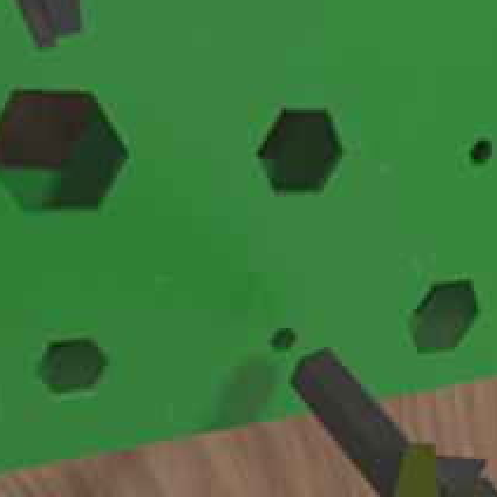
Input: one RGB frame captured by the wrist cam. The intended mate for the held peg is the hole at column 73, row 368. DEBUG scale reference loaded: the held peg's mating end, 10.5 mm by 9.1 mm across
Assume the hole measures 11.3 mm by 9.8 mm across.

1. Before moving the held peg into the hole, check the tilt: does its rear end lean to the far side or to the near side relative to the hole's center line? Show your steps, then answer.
Tip at (315, 371)
20 mm back along its center line: (375, 443)
If it were straight, that would be at (374, 436)
The difference has a component of 6.9 px to the far side
At about 4.08 px/mm, that's 6.9 / 4.08 = 1.7 mm
Its rear end leans asin(1.7 / 20) = 5° that way, so its tip points to the near side
Final answer: far side
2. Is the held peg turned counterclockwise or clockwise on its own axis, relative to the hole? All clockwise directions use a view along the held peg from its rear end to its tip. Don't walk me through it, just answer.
counterclockwise
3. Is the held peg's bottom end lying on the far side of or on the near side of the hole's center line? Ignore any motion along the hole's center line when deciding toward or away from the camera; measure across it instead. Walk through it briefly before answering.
Tip at (315, 371), hole at (73, 368)
Gap along the axis ≈ 12.9 mm
Pushed straight in, it lands at (282, 335)
Its miss has a component of 90.6 px to the far side
Scale that way ≈ 4.87 px/mm
Offset = 90.6 / 4.87 = 18.6 mm
Final answer: far side
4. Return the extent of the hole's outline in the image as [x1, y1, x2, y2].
[37, 340, 107, 396]
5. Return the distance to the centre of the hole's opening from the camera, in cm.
15.5 cm
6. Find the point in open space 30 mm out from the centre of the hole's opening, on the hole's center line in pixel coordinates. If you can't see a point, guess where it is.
(142, 479)
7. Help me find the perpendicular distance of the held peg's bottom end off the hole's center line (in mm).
36.4 mm
